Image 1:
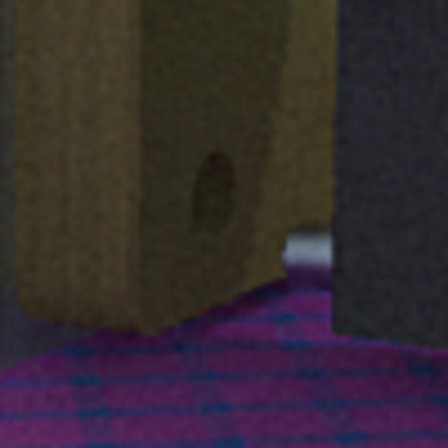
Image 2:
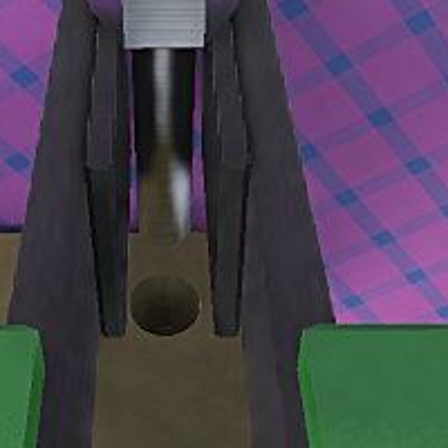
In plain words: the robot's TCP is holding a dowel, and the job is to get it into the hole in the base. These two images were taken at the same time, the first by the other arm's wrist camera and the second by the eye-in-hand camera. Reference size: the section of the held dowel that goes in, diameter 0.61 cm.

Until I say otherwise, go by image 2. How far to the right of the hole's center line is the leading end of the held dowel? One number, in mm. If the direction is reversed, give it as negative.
0
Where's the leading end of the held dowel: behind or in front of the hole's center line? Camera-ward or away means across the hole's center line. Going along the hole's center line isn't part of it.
Behind
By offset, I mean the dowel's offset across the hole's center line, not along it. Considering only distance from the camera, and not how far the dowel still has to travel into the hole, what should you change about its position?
Move it closer to the camera
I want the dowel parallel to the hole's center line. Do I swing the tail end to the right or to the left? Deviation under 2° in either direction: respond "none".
none
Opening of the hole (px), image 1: (214, 195)
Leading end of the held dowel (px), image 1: (296, 252)
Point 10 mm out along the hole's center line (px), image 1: (314, 207)
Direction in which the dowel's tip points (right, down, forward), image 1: [-0.93, -0.10, 0.35]
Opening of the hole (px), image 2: (164, 303)
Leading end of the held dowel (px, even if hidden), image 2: (164, 226)
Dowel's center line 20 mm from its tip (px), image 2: (163, 91)
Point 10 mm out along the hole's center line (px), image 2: (163, 247)
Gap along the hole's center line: 8 mm
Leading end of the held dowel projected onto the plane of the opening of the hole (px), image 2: (165, 272)
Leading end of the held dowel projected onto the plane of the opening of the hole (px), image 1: (213, 242)
